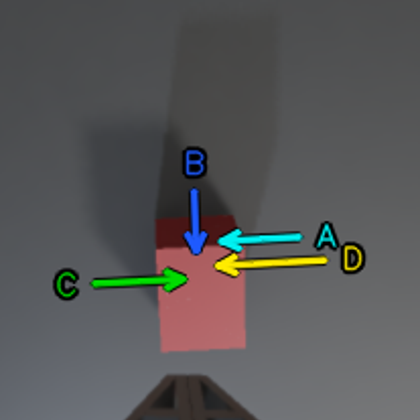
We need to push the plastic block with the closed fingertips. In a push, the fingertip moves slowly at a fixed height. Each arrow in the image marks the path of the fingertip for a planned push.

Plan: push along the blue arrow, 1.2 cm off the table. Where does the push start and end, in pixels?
From (194, 191) to (196, 250)

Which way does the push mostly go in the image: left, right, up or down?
down

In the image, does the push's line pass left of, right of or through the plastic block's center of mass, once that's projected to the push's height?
Through it

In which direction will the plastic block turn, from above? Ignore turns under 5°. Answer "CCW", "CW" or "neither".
neither
